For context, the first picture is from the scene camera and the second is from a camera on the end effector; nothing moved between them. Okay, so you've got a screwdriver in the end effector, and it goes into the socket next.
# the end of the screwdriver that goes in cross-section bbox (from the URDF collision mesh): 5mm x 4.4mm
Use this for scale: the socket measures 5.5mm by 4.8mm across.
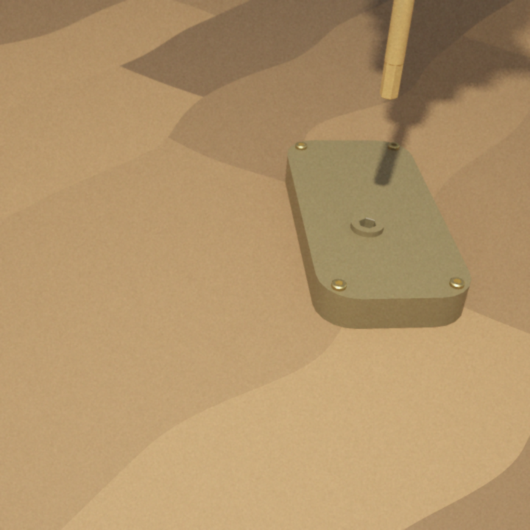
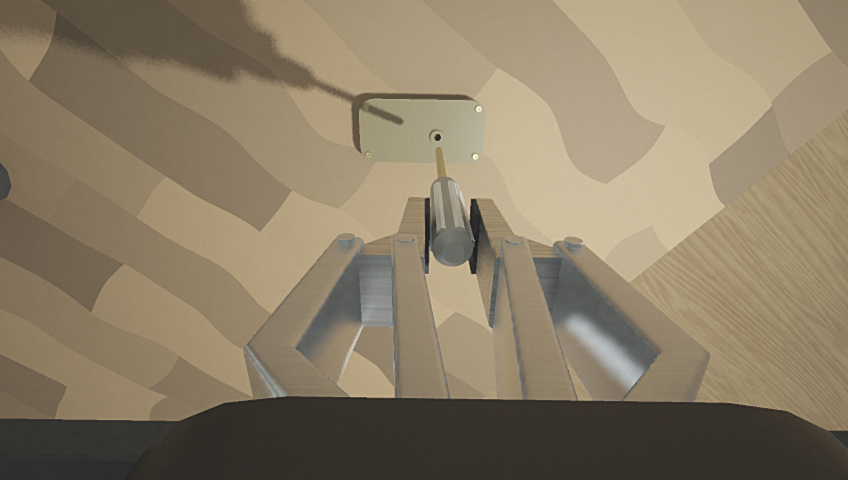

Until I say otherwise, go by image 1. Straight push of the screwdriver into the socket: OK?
Yes. It's lined up and straight, so slide it straight in.
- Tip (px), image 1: (388, 96)
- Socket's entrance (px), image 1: (367, 222)
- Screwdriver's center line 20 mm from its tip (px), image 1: (400, 23)
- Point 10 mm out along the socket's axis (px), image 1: (372, 194)
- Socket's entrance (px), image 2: (437, 137)
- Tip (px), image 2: (439, 150)
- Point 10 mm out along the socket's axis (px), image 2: (437, 140)
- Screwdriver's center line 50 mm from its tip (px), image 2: (442, 172)
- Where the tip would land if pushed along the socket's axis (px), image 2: (437, 137)
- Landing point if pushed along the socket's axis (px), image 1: (367, 222)
